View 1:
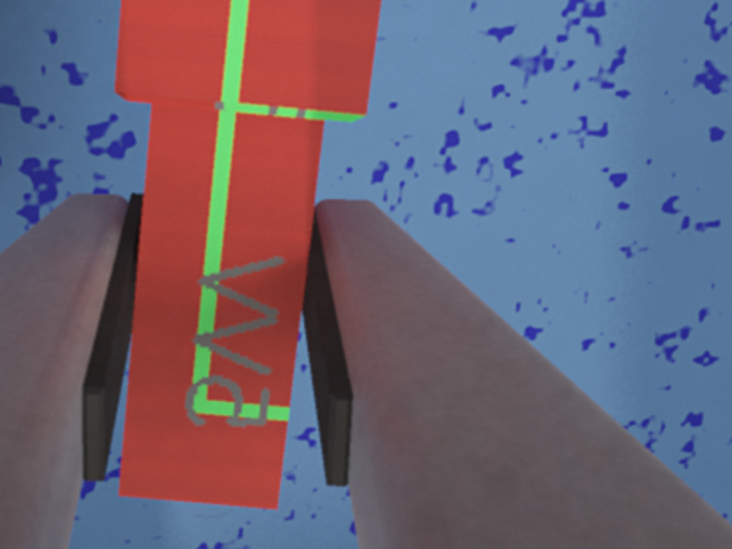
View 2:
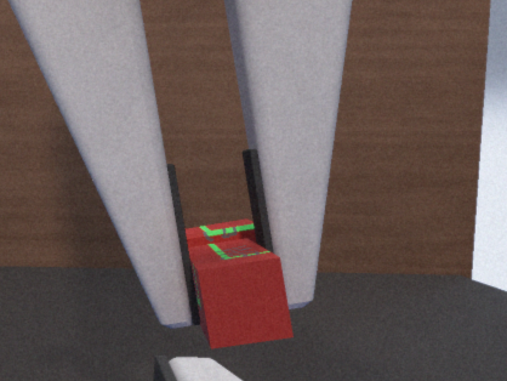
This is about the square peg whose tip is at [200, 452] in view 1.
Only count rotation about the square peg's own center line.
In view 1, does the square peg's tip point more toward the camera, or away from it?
away

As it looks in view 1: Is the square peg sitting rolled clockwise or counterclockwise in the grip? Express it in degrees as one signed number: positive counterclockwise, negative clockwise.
0

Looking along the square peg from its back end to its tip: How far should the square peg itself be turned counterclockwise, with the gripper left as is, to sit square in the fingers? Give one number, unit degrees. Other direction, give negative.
0
